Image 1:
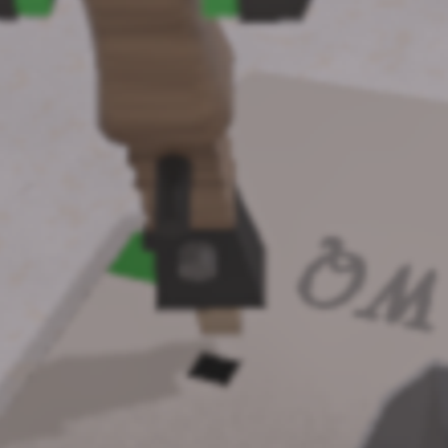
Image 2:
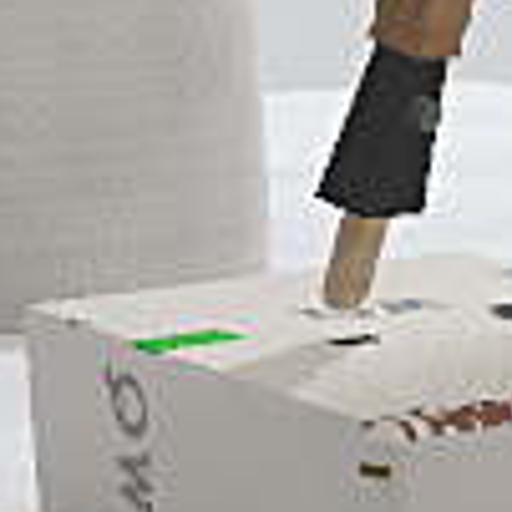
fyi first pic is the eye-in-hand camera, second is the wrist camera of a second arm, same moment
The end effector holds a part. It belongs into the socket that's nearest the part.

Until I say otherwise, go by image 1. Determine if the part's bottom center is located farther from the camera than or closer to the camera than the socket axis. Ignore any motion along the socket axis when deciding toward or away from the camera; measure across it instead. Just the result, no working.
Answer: Farther
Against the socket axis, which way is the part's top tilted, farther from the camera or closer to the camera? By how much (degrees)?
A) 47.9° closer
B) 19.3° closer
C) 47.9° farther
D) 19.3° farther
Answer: B
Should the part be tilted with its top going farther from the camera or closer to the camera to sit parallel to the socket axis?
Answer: Farther
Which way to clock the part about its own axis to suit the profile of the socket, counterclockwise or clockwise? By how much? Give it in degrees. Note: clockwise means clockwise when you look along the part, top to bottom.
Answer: Hard to tell from this view: probably between 40.0° clockwise and 7.0° clockwise. A closer look or another angle would help.
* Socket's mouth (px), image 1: [214, 369]
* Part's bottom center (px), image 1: [223, 327]
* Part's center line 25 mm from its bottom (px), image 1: [192, 202]
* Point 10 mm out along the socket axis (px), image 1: [194, 297]
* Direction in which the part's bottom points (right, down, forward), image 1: [0.03, 0.65, 0.76]
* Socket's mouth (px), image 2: [355, 340]
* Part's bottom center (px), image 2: [340, 307]
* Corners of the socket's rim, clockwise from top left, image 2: [327, 341], [366, 335], [384, 340], [344, 346]
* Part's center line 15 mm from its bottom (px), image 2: [381, 161]
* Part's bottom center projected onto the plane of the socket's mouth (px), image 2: [342, 336]
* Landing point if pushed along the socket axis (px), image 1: [228, 347]
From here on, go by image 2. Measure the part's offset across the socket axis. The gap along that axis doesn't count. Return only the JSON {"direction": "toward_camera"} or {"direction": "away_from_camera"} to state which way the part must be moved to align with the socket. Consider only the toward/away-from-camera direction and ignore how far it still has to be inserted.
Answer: {"direction": "toward_camera"}
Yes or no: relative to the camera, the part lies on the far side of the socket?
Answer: Yes
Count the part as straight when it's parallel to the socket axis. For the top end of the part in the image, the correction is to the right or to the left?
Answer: left
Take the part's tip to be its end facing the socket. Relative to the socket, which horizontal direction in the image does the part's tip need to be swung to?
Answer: Right
